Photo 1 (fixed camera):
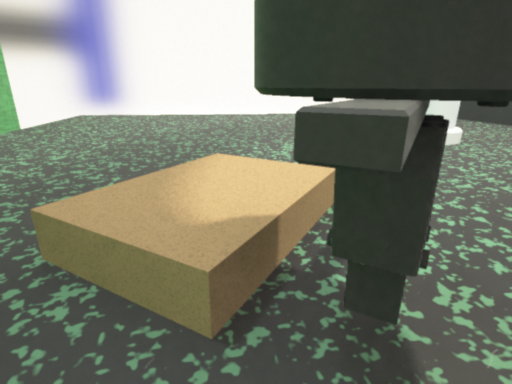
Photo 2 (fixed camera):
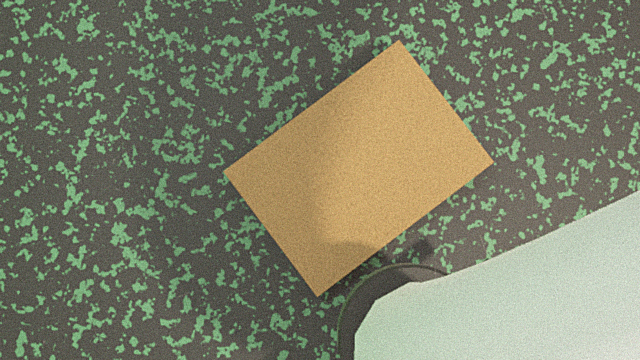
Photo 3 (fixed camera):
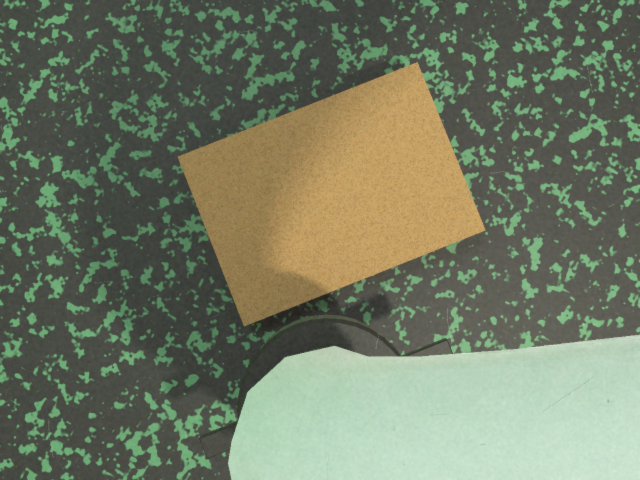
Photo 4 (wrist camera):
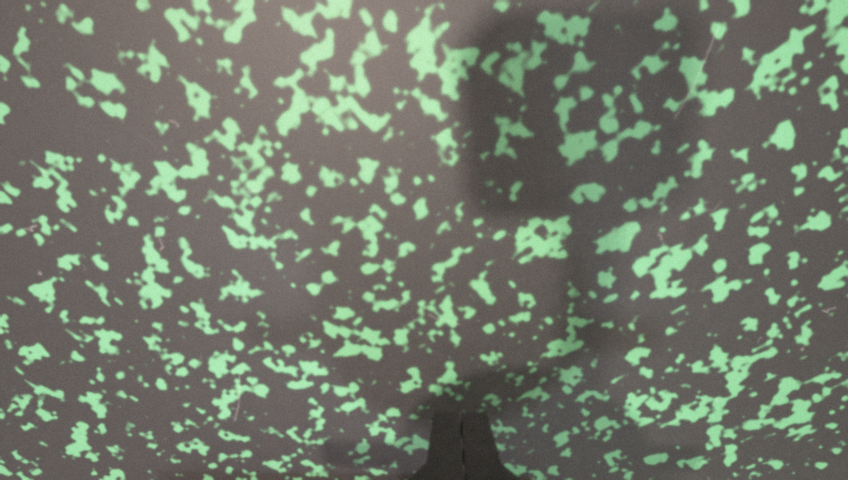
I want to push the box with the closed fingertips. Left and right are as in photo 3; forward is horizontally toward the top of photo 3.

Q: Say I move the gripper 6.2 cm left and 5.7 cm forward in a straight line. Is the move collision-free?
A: No.
